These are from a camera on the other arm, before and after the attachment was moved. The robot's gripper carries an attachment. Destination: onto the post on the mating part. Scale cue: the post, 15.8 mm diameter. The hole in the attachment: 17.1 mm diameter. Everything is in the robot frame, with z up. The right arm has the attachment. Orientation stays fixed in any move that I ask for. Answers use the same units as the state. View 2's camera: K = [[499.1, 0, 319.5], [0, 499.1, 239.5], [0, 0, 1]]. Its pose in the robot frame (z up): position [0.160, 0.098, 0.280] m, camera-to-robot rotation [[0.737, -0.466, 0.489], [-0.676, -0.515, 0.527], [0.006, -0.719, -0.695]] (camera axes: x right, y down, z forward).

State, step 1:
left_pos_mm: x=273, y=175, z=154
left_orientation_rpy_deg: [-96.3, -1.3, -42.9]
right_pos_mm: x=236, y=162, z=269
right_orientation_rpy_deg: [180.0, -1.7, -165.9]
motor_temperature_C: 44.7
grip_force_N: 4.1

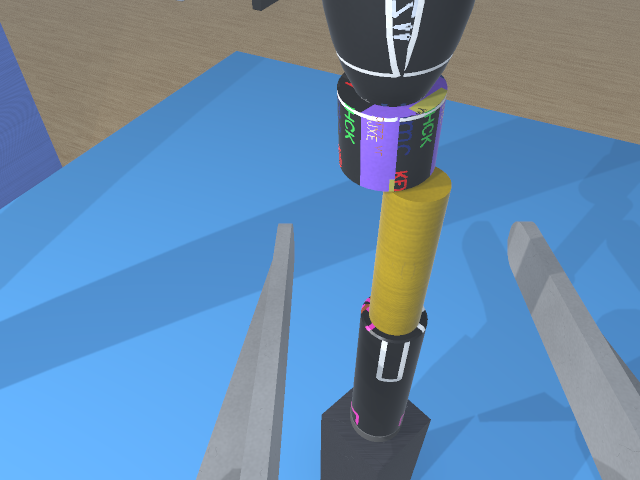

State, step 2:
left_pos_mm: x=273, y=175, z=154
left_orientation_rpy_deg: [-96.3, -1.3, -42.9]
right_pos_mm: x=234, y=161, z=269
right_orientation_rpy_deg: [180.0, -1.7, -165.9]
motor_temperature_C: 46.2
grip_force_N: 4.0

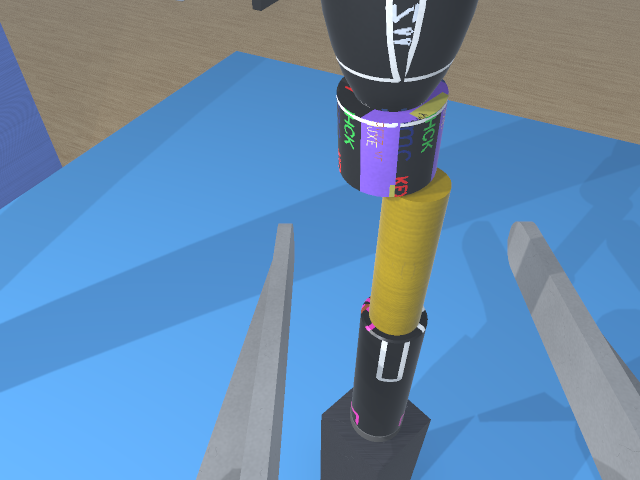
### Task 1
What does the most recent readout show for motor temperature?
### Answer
46.2 C

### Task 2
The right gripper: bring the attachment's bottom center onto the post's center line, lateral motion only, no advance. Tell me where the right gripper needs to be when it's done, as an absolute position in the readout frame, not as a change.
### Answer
x=236, y=153, z=269
